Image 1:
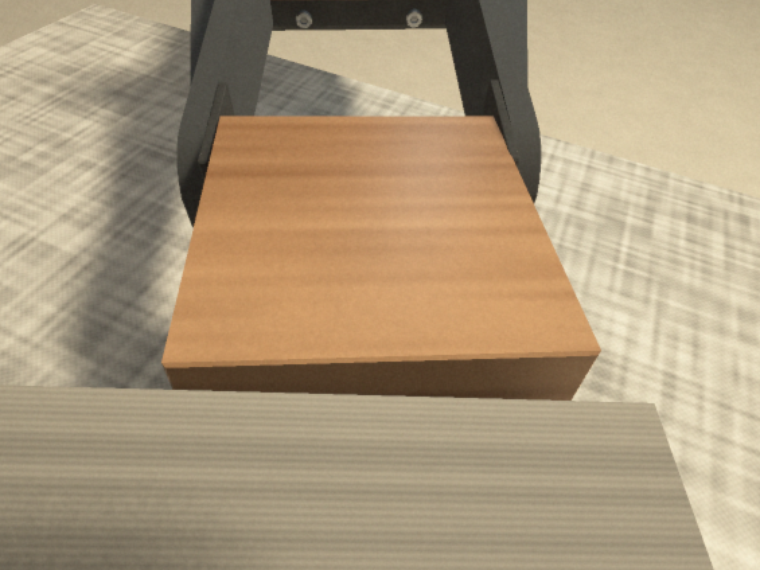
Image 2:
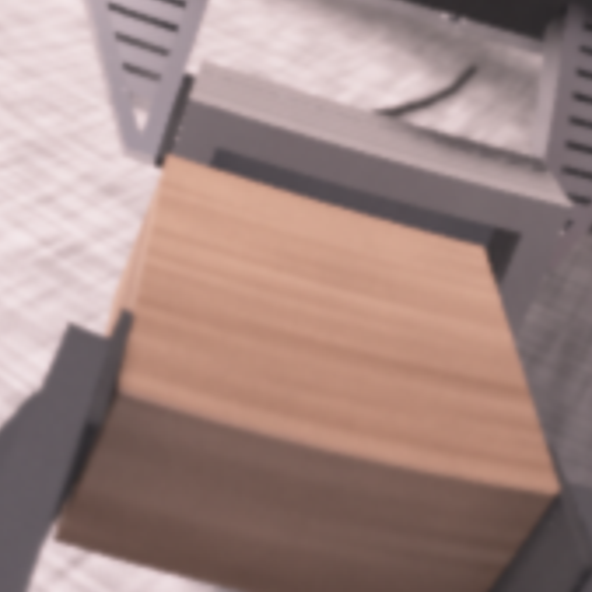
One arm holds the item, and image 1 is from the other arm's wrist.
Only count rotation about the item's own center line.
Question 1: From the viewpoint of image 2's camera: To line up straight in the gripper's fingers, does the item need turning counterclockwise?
no

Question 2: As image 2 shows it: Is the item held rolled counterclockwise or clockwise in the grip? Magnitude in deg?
2 degrees counterclockwise

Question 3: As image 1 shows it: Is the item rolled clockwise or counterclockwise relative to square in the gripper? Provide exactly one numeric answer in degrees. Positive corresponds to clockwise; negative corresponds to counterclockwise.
2

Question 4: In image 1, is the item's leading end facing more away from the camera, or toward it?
toward
